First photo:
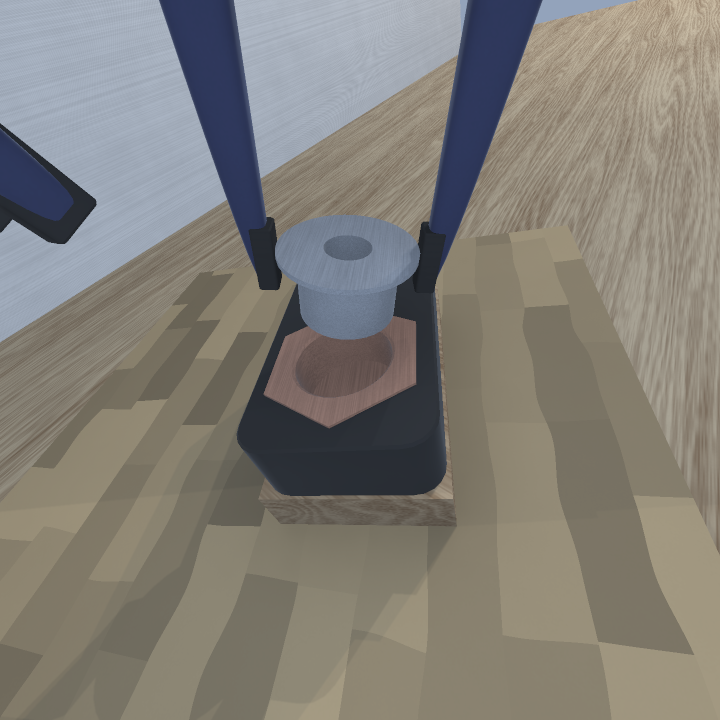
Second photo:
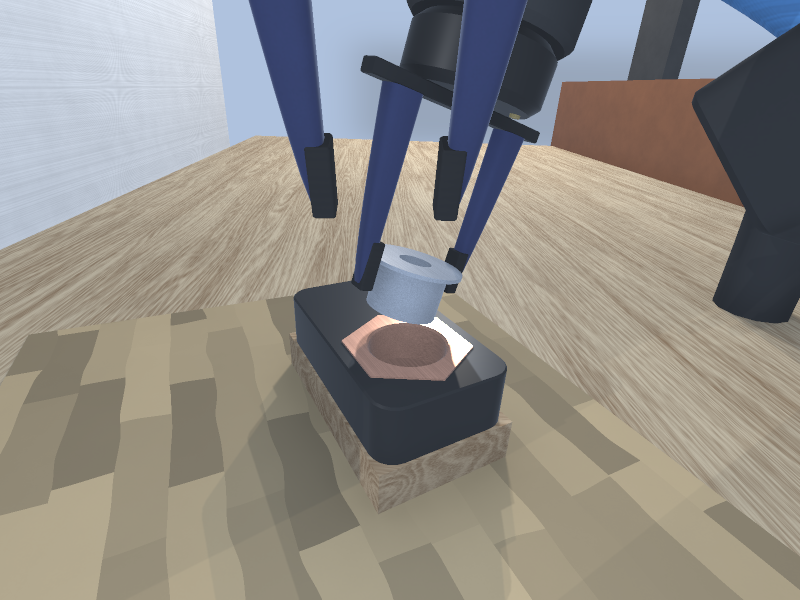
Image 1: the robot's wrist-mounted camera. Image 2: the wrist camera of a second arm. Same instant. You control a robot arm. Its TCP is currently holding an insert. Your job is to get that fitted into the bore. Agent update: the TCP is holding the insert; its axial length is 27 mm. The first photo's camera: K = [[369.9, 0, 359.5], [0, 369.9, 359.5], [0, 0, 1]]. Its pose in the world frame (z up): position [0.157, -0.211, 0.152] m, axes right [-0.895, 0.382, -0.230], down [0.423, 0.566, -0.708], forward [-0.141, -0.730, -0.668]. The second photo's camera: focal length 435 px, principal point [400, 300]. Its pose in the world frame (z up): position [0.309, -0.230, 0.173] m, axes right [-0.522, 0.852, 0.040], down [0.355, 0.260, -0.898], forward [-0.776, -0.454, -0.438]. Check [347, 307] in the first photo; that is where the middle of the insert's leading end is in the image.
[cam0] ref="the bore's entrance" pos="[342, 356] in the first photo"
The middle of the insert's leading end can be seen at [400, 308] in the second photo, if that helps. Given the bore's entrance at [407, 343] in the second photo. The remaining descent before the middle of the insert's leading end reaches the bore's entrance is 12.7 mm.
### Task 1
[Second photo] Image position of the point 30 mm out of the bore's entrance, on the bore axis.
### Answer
[410, 289]
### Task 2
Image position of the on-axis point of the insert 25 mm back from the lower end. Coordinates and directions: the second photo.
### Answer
[414, 263]
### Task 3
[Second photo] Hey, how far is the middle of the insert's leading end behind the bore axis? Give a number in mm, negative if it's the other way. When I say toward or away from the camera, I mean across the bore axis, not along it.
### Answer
14.2
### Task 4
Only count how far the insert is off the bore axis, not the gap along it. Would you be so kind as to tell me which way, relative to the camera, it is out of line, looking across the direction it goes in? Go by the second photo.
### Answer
Away from the camera
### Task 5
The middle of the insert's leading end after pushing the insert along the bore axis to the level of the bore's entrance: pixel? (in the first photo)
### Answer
[354, 331]
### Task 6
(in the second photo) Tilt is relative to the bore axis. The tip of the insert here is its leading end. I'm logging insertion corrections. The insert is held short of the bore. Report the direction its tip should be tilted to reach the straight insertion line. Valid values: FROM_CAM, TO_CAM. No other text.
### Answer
FROM_CAM
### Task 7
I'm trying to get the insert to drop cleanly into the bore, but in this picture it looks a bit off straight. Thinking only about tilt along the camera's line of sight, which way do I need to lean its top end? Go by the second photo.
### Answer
Toward the camera
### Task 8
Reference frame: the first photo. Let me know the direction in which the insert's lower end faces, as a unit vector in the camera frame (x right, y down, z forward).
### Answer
[-0.03, 0.69, 0.72]
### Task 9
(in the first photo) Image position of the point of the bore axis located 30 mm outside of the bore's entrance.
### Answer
[319, 294]
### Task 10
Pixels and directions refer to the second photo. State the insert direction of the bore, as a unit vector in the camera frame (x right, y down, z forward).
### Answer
[-0.04, 0.90, 0.44]
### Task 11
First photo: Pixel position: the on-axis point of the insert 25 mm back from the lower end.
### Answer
[347, 251]
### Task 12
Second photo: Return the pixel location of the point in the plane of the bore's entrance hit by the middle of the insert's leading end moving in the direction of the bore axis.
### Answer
[399, 328]
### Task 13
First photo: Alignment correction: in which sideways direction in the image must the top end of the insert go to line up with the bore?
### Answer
Left
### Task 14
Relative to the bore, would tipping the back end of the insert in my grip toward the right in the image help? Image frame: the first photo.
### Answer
No
